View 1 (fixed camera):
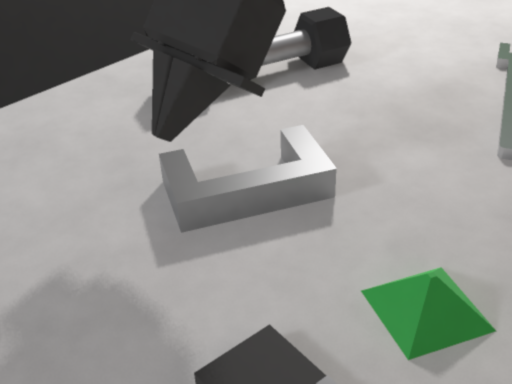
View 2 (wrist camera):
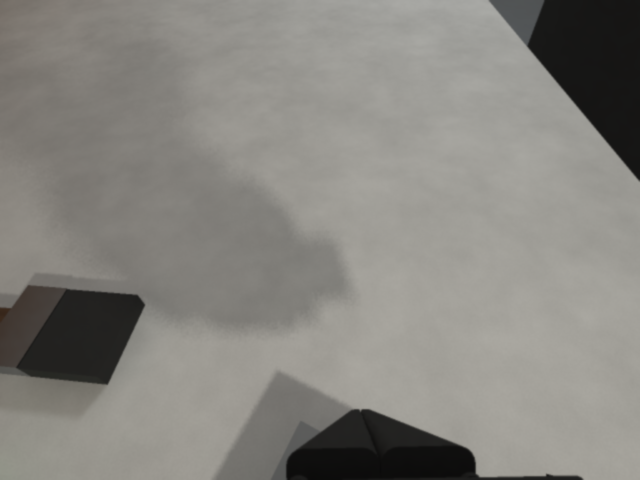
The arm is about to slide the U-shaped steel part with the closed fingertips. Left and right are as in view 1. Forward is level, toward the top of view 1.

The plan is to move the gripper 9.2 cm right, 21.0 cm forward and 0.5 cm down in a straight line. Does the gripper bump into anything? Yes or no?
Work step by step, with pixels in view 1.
Path of the gripper's tip: [161, 138] to [289, 18]
Height above the table: 5.9 cm to 5.4 cm
Nothing is in the way.
Answer: No
